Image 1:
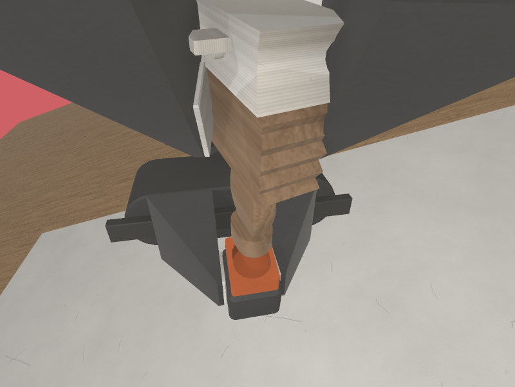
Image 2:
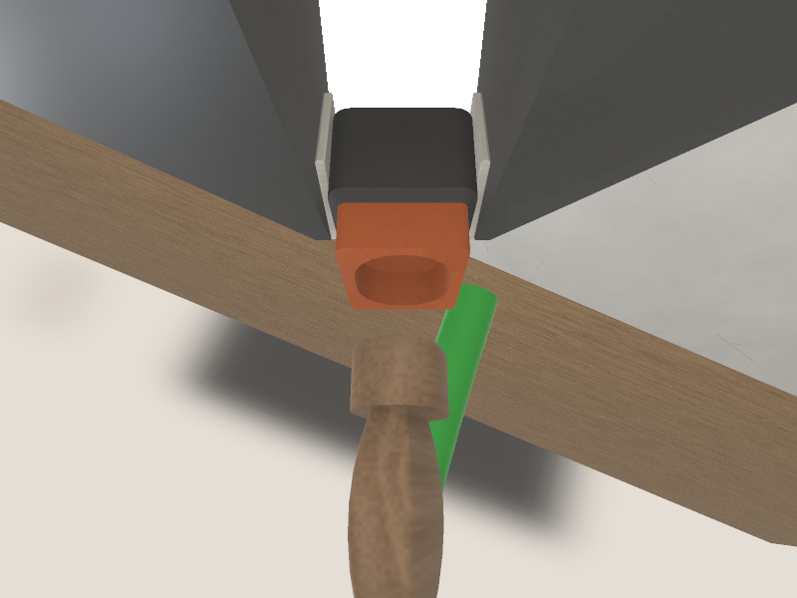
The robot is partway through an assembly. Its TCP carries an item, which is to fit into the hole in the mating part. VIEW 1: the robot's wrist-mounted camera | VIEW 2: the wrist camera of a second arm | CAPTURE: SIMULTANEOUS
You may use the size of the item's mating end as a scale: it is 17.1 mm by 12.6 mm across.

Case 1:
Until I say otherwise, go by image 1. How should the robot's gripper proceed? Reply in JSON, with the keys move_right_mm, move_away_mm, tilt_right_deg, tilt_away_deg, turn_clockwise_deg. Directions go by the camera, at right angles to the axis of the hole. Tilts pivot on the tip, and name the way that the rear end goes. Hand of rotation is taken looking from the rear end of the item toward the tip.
{"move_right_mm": 0.1, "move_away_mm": 0.4, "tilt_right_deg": 0, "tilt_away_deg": 0, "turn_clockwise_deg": 16}
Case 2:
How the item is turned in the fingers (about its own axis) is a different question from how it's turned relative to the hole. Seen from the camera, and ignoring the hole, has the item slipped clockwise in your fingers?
No
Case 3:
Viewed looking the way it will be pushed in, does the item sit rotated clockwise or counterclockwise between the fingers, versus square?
counterclockwise
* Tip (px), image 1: (251, 240)
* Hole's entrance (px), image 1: (251, 257)
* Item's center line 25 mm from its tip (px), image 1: (252, 187)
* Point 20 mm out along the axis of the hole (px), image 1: (251, 221)
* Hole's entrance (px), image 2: (402, 283)
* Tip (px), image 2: (401, 351)
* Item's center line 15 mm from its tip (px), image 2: (401, 459)
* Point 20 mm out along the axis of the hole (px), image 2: (402, 414)
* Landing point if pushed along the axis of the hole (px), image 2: (401, 284)
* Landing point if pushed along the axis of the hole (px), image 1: (250, 258)
